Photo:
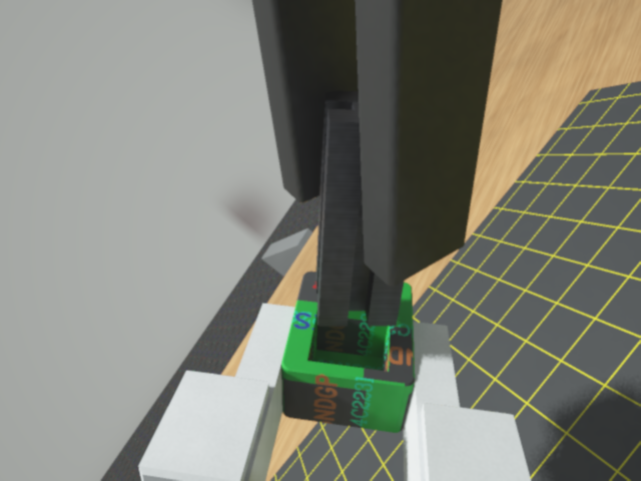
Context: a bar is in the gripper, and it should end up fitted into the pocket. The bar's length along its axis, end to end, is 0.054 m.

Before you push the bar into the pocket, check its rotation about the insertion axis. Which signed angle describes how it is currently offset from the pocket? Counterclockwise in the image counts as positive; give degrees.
+9.8°
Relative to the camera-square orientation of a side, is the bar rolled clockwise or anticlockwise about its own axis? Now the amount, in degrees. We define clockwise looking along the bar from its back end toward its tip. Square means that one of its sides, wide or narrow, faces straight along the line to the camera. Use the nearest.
Anticlockwise, 9.6 degrees
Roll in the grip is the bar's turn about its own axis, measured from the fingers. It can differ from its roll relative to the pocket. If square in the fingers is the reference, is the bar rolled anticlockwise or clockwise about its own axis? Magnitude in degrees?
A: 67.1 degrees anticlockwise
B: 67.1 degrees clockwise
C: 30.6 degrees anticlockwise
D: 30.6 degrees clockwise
D
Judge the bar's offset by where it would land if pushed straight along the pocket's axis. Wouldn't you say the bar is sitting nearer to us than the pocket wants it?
No
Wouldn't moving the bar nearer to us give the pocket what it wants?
Yes
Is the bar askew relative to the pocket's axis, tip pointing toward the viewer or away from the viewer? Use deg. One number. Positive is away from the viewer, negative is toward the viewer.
-2.6
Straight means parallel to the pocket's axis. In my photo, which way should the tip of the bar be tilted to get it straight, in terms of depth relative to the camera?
Away from the camera
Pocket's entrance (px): [350, 335]
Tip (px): [353, 300]
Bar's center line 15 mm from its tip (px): [358, 255]
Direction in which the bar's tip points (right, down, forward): [-0.04, 0.83, 0.56]
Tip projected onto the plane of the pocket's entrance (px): [351, 322]
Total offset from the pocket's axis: 4.8 mm
